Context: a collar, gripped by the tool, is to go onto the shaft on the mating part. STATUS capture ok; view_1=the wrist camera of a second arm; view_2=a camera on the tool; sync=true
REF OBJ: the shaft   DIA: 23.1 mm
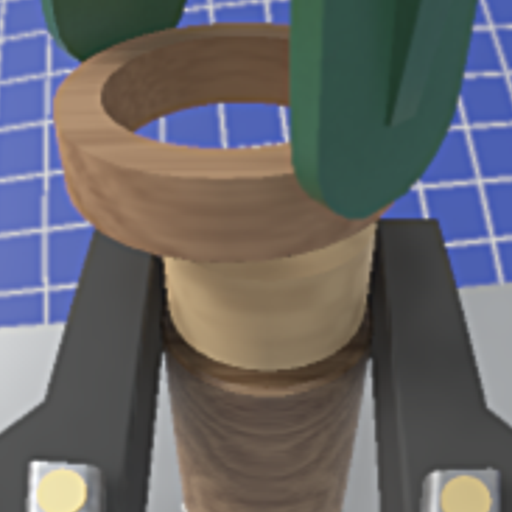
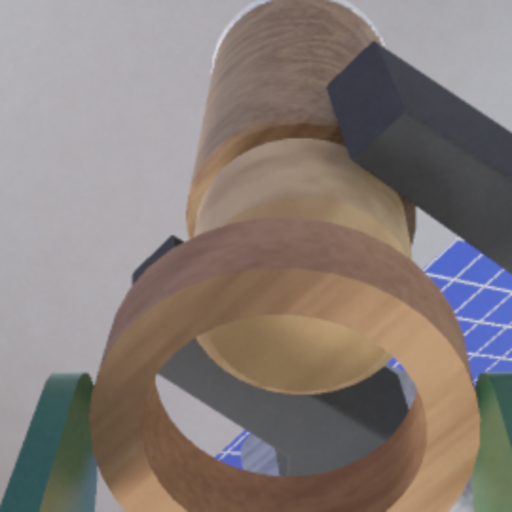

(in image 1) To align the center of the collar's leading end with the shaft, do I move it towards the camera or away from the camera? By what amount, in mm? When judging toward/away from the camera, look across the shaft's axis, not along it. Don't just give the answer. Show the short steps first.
Image 1: leading end at (235,158), shaft at (268,194)
Image 2: leading end at (286,372), shaft at (301,311)
Let g be the gap along the axis, d the offset away from image 1's camera, and s the offset to the right in image 1
s ≈ -3.4 mm
In image 1 it looks 3.6 mm out along the axis: 0.83 g + 0.56 d + 0.02 s = 3.6
In image 2 it looks 5.6 mm out along the axis: 0.58 g - 0.55 d - 0.61 s = 5.6
Solving: g = 5.1 mm, d = -1.0 mm
Final answer: away, 1.0 mm
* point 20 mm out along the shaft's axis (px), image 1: (268,12)
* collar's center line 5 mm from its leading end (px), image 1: (233,113)
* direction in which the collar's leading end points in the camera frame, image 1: [0.03, 0.77, 0.64]
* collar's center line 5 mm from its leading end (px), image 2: (284,409)
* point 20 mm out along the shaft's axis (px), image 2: (302,461)
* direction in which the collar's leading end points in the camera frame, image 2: [0.03, -0.37, 0.93]
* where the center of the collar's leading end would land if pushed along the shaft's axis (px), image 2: (286,339)
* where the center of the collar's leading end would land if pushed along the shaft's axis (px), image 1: (236,200)
